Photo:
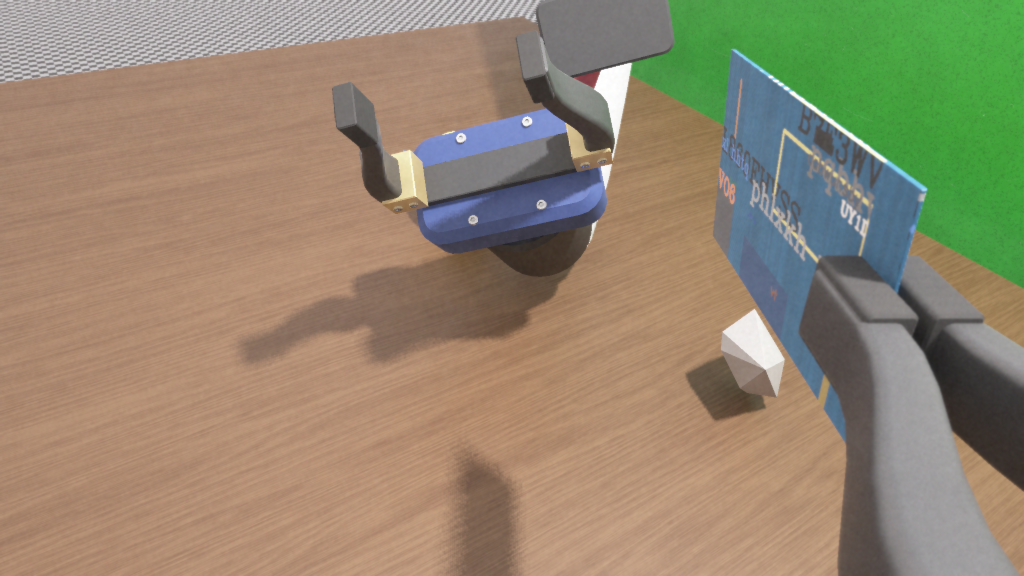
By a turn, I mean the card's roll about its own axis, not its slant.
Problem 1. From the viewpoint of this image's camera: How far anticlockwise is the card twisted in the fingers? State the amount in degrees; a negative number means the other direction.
4.3

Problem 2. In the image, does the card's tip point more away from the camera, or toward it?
Away
